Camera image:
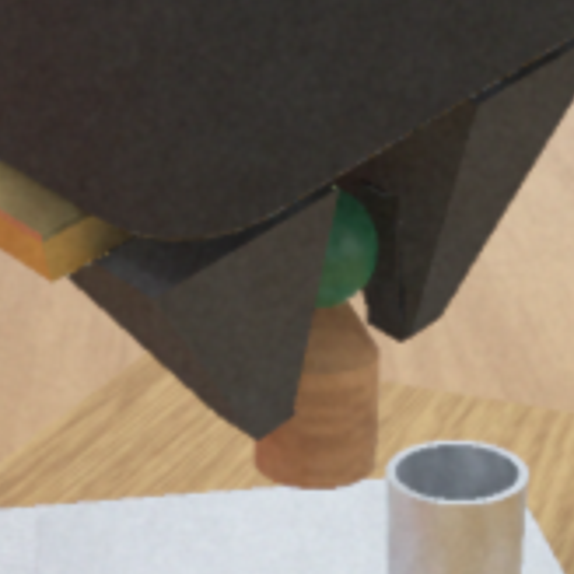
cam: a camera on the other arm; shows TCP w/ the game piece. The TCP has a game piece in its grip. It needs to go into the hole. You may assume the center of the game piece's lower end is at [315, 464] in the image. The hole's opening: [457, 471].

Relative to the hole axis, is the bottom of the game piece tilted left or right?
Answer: Left

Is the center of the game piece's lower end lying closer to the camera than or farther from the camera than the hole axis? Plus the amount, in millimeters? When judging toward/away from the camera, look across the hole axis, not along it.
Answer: 1.1 mm farther

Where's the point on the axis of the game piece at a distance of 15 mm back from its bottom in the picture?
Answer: [316, 370]

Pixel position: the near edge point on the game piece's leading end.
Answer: [312, 490]

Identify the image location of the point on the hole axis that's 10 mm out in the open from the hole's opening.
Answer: [459, 410]

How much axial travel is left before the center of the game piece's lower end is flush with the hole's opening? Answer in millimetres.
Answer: 0.5 mm

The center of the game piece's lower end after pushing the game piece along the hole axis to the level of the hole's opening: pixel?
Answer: [315, 467]

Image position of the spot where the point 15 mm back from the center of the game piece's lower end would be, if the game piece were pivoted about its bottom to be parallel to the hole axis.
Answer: [312, 371]
